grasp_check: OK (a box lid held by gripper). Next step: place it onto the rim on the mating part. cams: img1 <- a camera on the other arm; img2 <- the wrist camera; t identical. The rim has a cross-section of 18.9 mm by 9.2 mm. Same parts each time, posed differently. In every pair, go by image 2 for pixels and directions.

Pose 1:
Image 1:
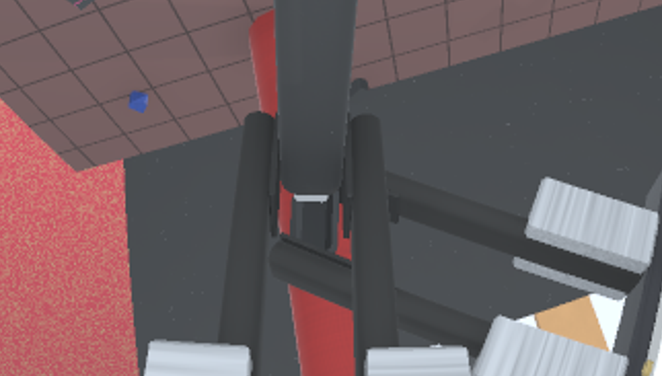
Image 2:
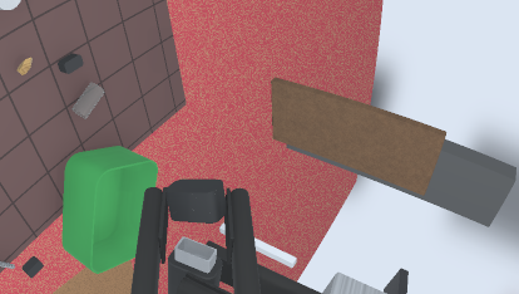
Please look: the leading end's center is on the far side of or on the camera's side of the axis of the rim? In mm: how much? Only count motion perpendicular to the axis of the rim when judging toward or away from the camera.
Camera's side, 2.4 mm
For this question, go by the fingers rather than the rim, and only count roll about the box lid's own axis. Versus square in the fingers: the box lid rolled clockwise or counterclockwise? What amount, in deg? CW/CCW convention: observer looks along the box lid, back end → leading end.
Clockwise, 27°
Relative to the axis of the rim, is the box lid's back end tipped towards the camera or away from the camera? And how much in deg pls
Away, 16°
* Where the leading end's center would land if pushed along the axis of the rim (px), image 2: x=196, y=252
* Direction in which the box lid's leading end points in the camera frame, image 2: [0.16, 0.92, 0.35]

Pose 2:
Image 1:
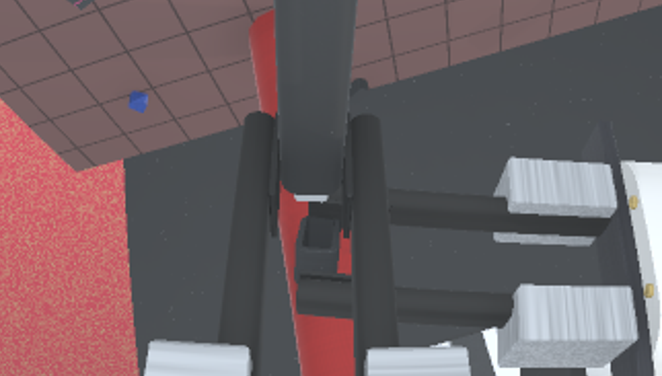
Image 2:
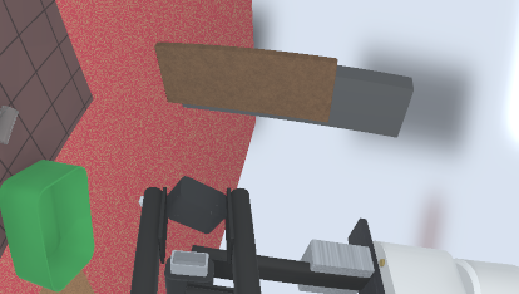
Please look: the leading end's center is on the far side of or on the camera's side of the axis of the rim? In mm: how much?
Camera's side, 2.9 mm
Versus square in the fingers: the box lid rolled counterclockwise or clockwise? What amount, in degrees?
Clockwise, 1°
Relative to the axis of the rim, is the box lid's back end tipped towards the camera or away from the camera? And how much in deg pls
Towards, 3°
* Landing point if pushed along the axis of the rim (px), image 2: x=188, y=263
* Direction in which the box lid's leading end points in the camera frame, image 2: [-0.56, 0.61, 0.56]

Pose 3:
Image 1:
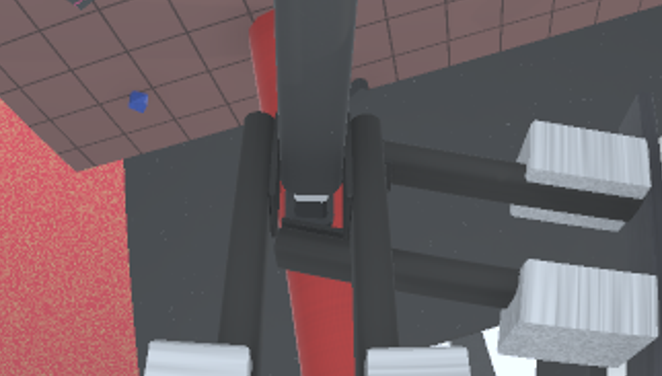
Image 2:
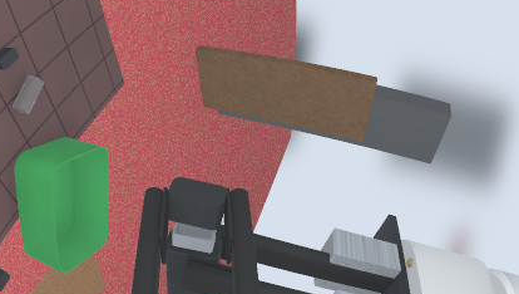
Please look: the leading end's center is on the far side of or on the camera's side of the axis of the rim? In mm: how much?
0.0 mm
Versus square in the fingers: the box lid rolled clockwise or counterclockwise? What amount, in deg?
Clockwise, 13°
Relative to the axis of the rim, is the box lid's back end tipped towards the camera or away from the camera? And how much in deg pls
Away, 5°
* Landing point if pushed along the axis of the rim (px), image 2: x=194, y=230
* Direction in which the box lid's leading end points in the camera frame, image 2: [-0.12, 0.81, 0.57]

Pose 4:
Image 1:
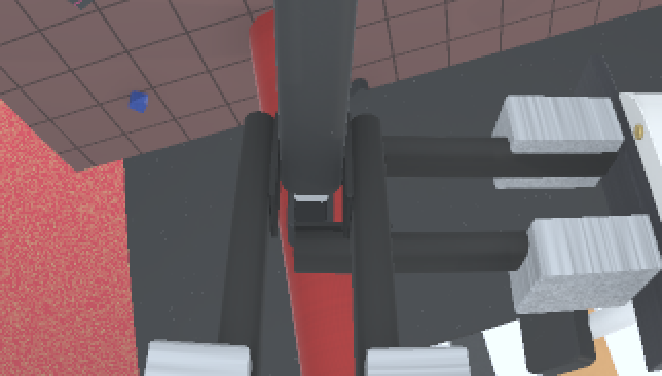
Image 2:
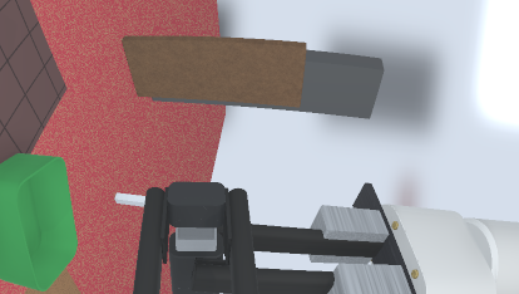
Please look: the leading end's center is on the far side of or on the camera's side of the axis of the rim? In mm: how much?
0.0 mm
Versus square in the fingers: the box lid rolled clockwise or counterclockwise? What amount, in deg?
0°
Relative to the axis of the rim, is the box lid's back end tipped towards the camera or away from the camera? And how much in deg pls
0°
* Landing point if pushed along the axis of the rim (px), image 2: x=196, y=232
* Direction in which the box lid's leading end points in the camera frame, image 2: [-0.04, 0.74, 0.67]

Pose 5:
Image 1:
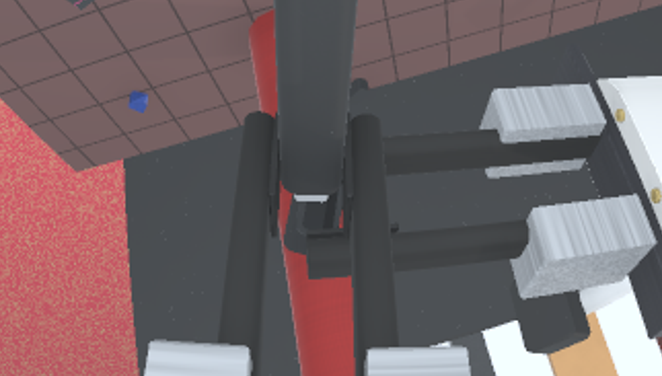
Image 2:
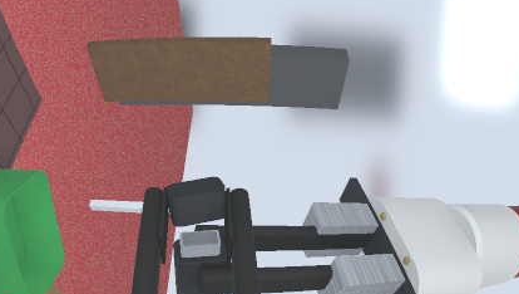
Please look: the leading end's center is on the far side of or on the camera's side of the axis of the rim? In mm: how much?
Camera's side, 3.4 mm
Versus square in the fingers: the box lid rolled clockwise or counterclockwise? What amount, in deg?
Counterclockwise, 13°
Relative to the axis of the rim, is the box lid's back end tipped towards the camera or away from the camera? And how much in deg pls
Away, 17°
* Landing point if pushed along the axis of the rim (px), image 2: x=197, y=243
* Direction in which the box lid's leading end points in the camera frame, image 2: [0.07, 0.90, 0.42]

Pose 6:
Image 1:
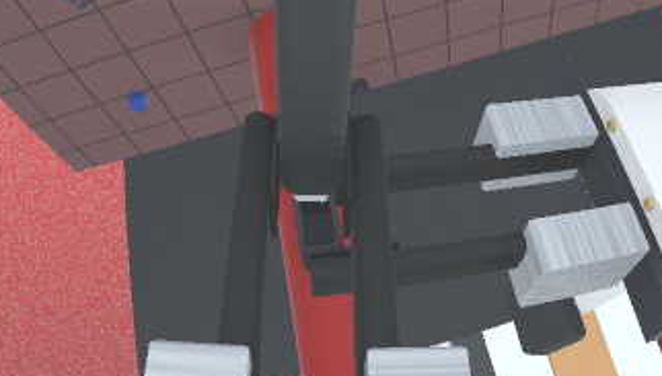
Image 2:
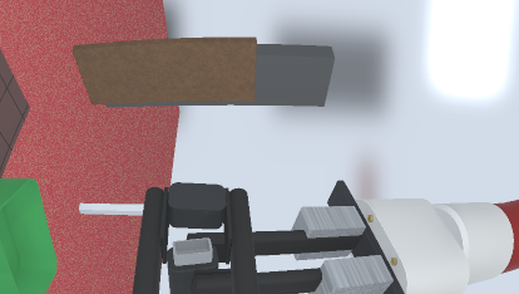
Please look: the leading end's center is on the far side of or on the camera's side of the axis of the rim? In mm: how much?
Camera's side, 1.9 mm
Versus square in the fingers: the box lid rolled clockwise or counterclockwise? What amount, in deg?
0°
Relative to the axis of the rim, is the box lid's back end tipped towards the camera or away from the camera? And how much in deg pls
Towards, 7°
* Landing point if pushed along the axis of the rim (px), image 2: x=195, y=249
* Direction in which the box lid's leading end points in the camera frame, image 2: [-0.09, 0.66, 0.75]
